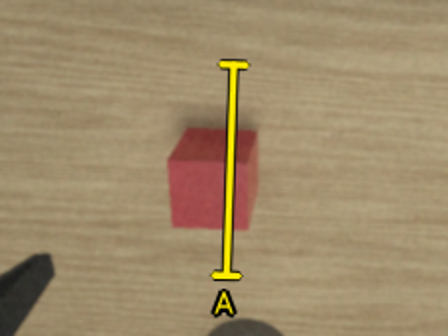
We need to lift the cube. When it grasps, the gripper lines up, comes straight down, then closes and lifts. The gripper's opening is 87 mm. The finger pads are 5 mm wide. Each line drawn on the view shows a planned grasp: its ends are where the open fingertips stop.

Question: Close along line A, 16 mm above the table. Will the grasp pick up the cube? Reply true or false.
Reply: true
